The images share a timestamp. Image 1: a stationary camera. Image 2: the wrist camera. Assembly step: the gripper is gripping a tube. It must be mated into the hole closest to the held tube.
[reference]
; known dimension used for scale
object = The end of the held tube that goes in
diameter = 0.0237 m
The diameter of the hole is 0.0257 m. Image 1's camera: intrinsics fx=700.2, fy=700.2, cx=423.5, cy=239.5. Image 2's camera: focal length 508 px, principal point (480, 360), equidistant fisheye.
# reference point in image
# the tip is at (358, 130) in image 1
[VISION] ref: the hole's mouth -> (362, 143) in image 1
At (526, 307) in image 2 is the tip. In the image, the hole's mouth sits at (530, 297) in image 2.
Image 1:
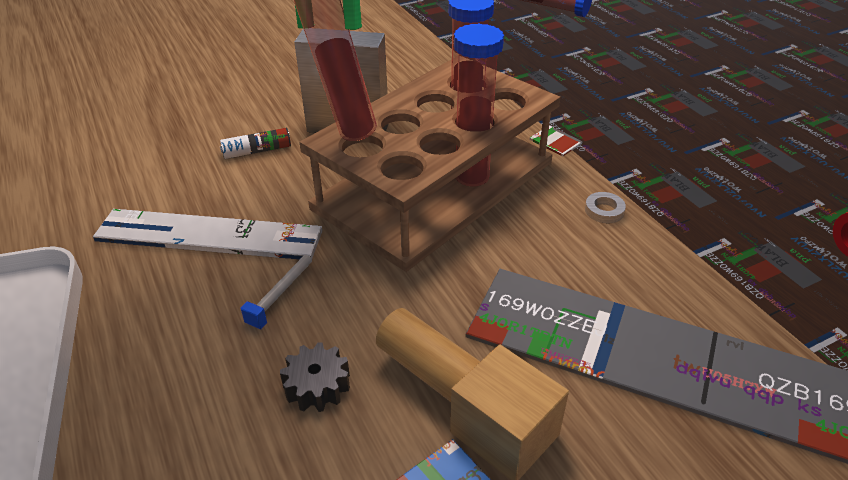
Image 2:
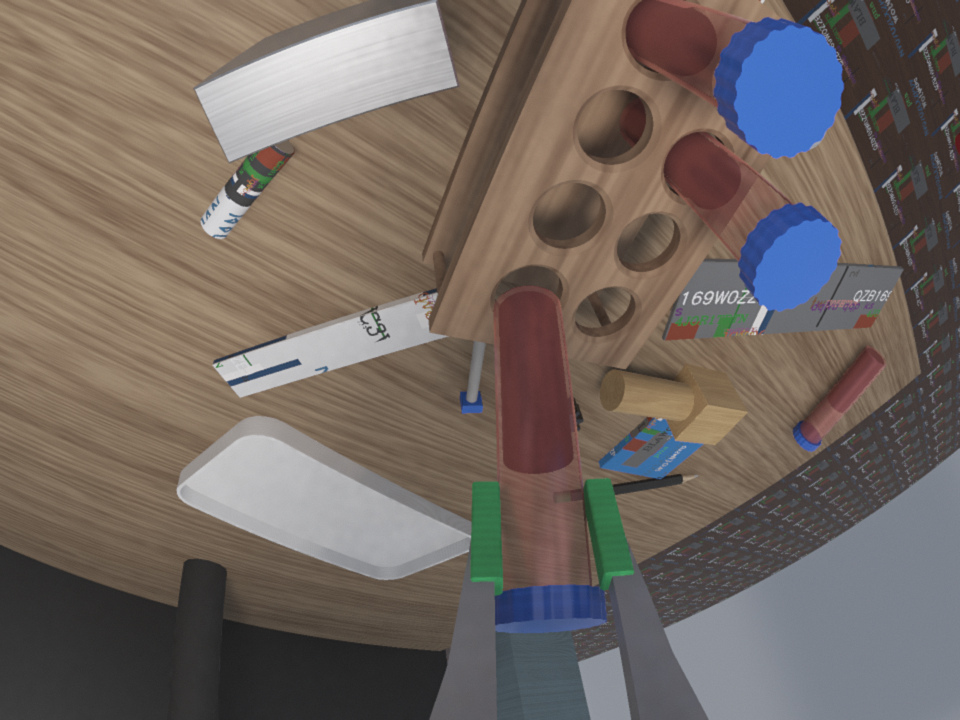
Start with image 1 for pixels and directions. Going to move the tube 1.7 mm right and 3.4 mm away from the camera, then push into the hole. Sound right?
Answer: No. That move goes the wrong way. Tilt the tube's back end 10.6° right and 3.5° away from the camera, pivoting on its tip. Move the tube 1.7 mm right and 3.4 mm towards the camera. Then push it straight in.

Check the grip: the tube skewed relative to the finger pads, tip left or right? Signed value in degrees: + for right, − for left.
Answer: 0.0
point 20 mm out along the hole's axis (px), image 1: (360, 115)
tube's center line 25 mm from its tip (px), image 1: (347, 96)
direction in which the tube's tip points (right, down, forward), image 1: [0.18, 0.68, 0.71]
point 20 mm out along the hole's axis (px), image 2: (542, 334)
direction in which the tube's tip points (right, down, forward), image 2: [0.00, -0.80, 0.60]
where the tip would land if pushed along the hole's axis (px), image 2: (522, 293)
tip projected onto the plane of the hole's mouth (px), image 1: (359, 140)

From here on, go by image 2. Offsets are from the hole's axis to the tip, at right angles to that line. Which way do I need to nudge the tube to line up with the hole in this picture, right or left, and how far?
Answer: Right, 2.3 mm

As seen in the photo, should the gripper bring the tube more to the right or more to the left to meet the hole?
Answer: It should bring it more to the right.
